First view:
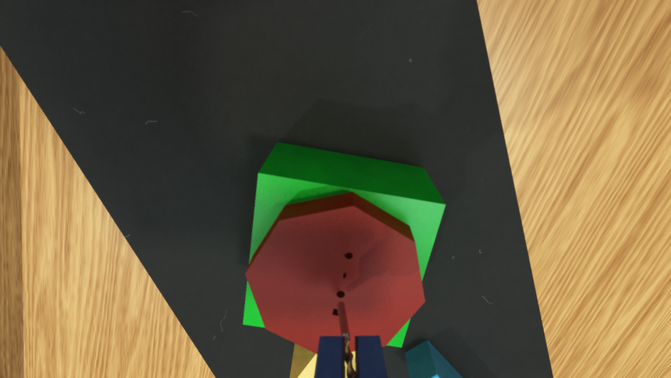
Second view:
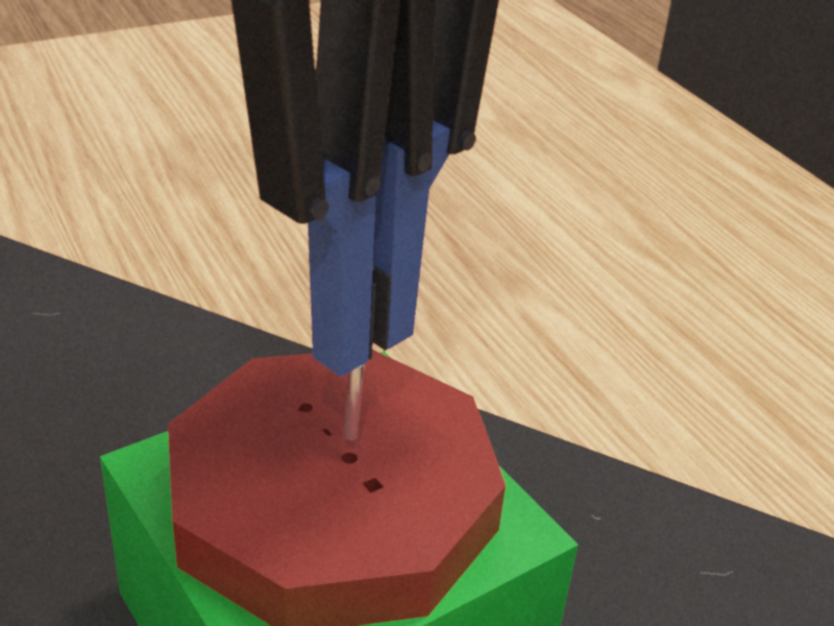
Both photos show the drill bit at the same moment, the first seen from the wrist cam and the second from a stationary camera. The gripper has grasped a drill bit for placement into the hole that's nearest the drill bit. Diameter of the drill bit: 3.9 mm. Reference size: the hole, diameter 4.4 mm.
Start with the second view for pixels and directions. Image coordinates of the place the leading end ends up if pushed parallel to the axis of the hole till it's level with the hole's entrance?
(349, 458)
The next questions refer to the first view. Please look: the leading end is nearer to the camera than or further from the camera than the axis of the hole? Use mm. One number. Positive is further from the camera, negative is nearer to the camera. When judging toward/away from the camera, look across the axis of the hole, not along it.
0.0
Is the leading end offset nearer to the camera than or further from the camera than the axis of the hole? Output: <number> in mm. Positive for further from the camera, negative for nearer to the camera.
0.0
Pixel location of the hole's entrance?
(340, 294)
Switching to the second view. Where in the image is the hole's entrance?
(349, 458)
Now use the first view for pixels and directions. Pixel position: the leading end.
(340, 304)
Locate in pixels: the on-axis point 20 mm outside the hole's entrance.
(340, 320)
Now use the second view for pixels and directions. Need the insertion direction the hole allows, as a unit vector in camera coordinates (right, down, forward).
[-0.06, 0.80, 0.60]
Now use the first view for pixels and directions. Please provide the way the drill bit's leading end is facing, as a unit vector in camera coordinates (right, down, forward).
[-0.09, -0.34, 0.94]
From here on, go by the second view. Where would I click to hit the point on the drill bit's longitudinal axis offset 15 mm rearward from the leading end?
(354, 390)
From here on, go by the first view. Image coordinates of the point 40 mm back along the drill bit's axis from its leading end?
(350, 364)
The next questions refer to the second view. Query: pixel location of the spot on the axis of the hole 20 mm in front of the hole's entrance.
(351, 402)
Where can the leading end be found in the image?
(350, 436)
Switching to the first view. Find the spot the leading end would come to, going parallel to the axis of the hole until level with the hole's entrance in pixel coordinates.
(340, 294)
